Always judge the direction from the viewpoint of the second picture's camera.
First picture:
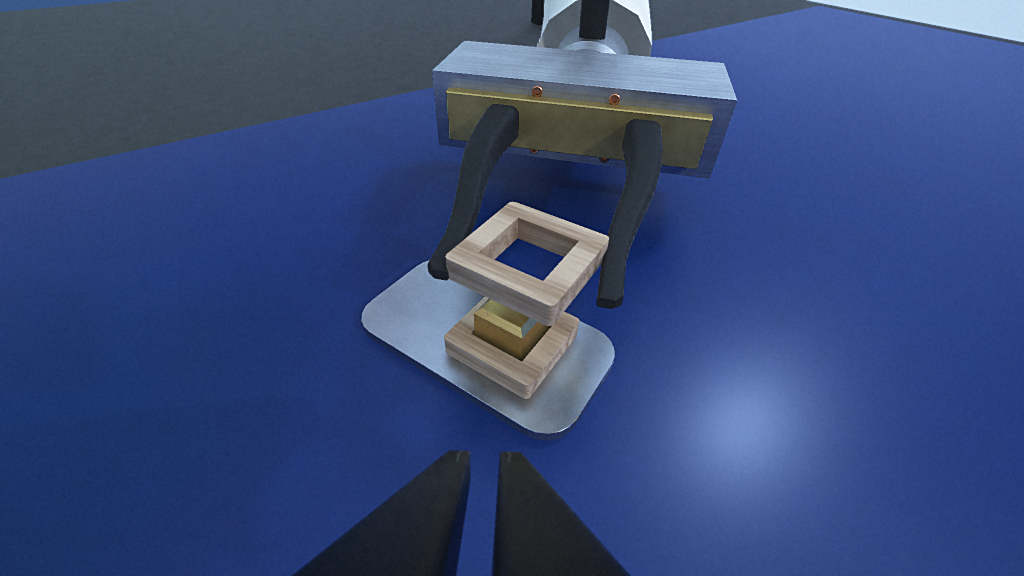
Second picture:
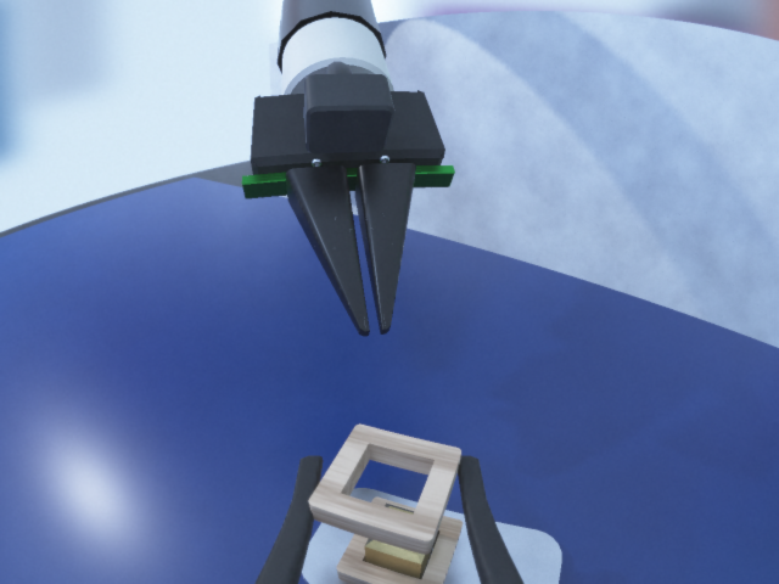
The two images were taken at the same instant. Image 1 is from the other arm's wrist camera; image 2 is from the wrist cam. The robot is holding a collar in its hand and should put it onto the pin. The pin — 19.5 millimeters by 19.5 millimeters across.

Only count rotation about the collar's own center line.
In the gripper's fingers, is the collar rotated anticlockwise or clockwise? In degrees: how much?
20.0° clockwise

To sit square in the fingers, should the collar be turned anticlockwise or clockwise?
Anticlockwise

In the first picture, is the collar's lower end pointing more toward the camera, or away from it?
Away
